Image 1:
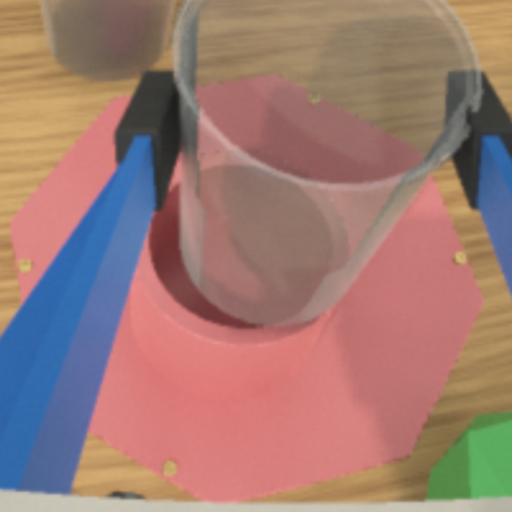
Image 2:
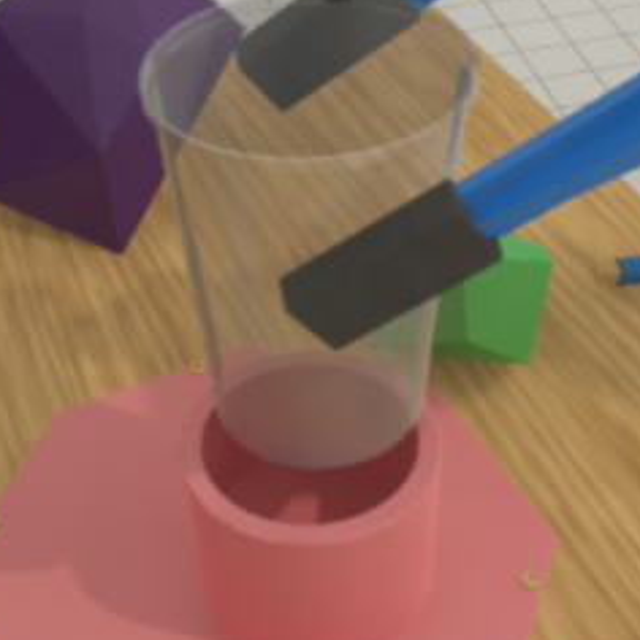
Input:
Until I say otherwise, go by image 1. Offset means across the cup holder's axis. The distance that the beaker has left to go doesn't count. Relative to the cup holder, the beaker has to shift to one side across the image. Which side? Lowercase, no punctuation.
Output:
left
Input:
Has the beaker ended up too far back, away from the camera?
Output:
No
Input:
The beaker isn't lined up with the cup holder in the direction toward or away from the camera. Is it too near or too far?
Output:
Too near
